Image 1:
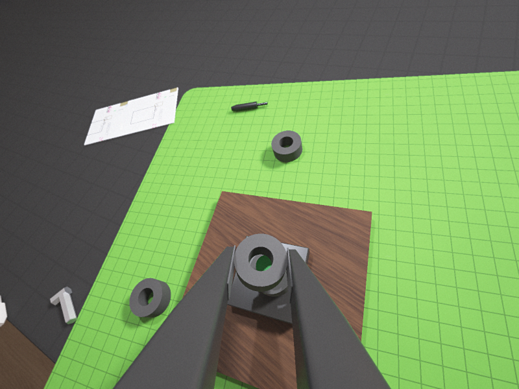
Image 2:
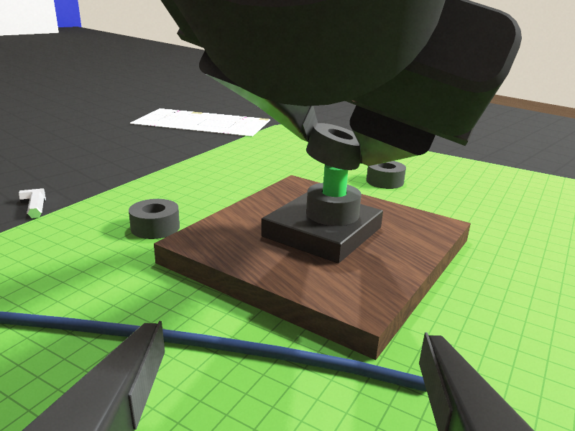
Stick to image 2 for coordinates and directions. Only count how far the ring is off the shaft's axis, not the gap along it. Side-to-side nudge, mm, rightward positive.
2.8 mm
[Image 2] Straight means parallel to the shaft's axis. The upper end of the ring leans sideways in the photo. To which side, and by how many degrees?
Right, 14°
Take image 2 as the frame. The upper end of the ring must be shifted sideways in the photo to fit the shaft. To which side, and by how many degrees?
Left, 14°
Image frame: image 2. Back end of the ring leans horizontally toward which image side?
Right
